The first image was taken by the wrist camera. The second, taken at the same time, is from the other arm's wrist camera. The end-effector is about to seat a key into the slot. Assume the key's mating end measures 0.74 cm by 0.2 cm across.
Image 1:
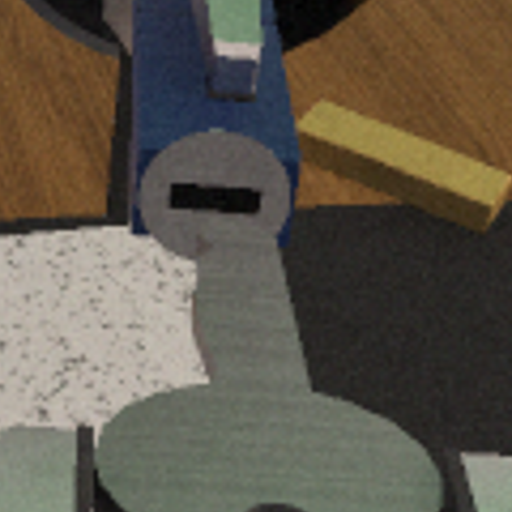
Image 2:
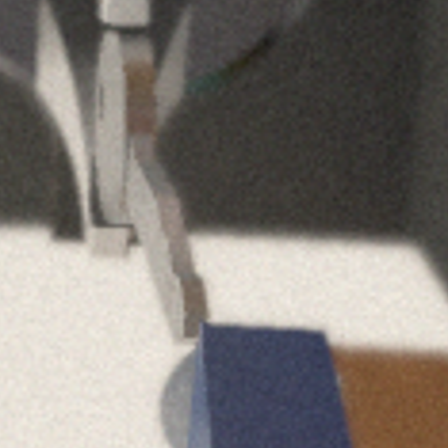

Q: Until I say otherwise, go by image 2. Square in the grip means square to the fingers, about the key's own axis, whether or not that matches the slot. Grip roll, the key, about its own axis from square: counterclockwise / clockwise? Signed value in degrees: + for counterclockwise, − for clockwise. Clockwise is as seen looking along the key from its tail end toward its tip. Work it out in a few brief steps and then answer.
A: Across its tip, its midline runs from (183, 325) to (208, 324)
Square in the fingers, that would run from (183, 325) to (208, 324)
So it's rolled about 0°
So: 0

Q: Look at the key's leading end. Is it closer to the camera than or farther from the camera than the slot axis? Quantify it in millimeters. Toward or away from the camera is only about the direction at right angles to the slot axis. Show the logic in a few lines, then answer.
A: Image 2: tip at (196, 324), slot at (252, 409)
Image 1: tip at (225, 230), slot at (215, 198)
Let g be the gap along the axis, d the offset away from image 2's camera, and s the offset to the right in image 2
s ≈ -3.4 mm
In image 2 it looks 7.1 mm out along the axis: 0.57 g - 0.82 d - 0.02 s = 7.1
In image 1 it looks 2.6 mm out along the axis: 0.49 g + 0.32 d + 0.81 s = 2.6
Solving: g = 11.4 mm, d = -0.7 mm
So: Closer, 0.7 mm

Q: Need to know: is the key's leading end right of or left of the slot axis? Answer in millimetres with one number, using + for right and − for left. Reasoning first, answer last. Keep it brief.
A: Tip at (196, 324), slot at (252, 409)
Gap along the axis ≈ 11.4 mm
Pushed straight in, it lands at (203, 407)
Its miss has a component of 48.4 px left
Scale that way ≈ 14.09 px/mm
Offset = 48.4 / 14.09 = 3.4 mm
So: -3.4

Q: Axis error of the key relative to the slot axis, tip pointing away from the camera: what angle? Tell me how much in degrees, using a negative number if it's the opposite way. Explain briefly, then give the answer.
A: Tip at (196, 324)
30 mm back along its center line: (138, 164)
If it were straight, that would be at (183, 165)
The difference has a component of 8.0 px closer to the camera
At about 9.42 px/mm, that's 8.0 / 9.42 = 0.8 mm
Its tail end leans asin(0.8 / 30) = 2° that way, so its tip points farther from the camera
So: 2

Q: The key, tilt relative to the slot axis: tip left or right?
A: Right

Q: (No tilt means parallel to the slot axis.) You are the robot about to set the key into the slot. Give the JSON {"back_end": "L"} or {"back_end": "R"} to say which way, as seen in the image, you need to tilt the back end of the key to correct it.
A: {"back_end": "R"}
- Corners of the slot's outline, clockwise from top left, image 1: (170, 182), (262, 189), (258, 215), (167, 208)
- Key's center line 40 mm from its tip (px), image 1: (266, 490)
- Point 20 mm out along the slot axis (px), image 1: (225, 325)
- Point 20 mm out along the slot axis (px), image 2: (234, 274)
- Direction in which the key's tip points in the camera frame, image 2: [0.20, 0.62, -0.76]
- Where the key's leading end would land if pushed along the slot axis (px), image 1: (219, 163)

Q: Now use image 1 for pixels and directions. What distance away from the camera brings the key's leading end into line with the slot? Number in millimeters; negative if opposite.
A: 3.4

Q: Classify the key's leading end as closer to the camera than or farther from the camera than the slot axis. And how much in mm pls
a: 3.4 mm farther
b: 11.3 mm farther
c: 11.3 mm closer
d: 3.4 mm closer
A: d
